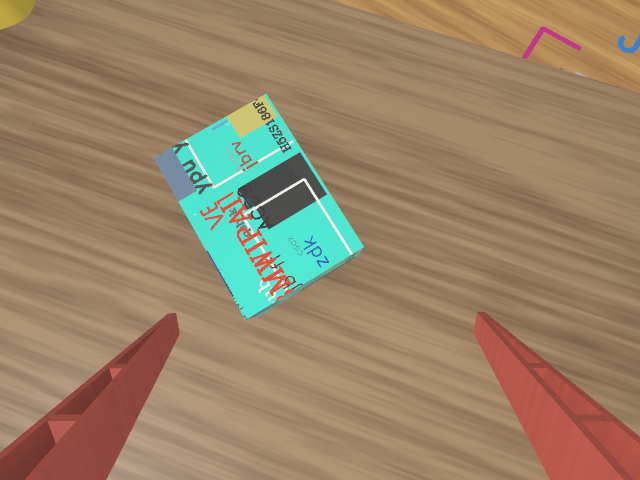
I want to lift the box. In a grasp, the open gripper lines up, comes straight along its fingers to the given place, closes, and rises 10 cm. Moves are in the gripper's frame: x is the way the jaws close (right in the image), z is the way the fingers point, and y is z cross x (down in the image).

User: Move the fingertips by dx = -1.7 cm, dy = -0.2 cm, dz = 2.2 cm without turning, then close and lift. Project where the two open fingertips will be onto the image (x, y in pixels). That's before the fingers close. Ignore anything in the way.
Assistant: (152, 285) and (407, 284)

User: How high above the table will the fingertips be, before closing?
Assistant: 3.8 cm

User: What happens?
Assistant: The fingers miss it, and close on air.
